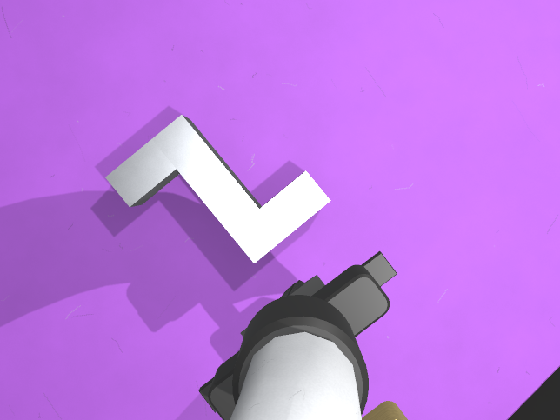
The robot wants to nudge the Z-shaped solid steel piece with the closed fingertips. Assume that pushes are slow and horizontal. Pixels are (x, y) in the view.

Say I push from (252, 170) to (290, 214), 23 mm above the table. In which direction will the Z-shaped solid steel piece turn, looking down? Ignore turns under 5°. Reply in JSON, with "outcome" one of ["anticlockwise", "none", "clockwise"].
{"outcome": "clockwise"}
